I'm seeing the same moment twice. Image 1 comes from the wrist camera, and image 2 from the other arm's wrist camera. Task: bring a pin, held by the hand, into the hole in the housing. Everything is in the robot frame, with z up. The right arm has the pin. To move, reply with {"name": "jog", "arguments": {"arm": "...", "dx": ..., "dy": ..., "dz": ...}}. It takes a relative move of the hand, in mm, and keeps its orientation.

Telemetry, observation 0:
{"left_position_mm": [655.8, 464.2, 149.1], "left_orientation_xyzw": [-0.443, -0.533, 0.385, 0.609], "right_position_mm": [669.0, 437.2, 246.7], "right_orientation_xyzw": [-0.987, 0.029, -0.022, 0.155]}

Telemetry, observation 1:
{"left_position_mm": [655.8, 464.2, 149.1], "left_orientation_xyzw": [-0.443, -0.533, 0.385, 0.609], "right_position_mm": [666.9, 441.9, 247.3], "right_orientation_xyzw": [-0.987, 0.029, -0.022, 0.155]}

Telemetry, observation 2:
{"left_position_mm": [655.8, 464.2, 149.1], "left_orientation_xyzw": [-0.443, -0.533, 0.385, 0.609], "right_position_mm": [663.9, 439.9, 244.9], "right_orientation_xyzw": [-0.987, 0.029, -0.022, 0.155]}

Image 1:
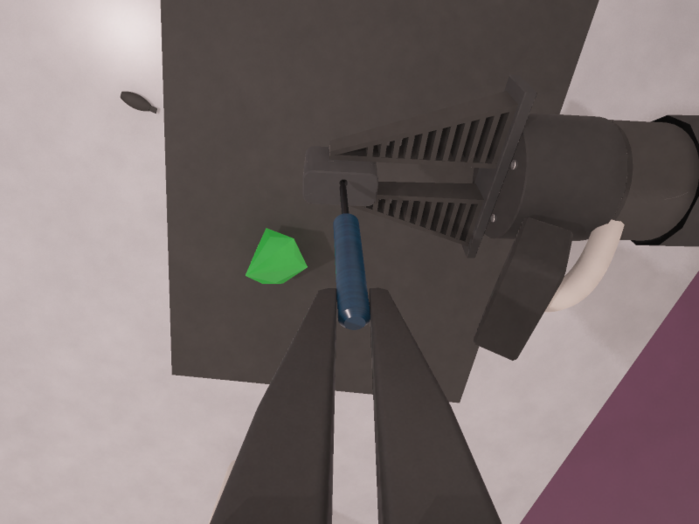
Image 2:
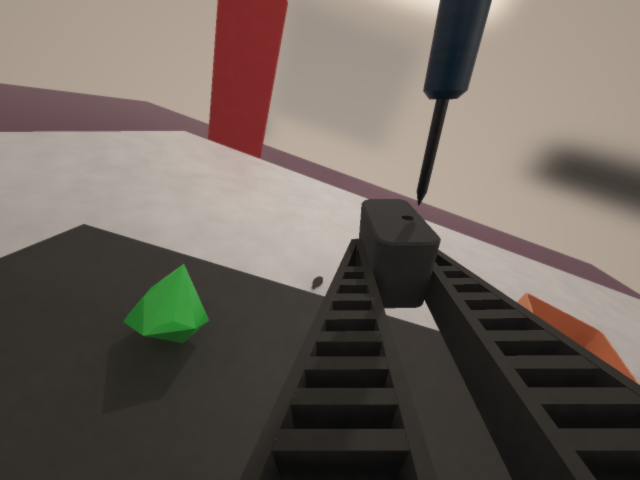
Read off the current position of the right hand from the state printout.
[663.9, 439.9, 244.9]
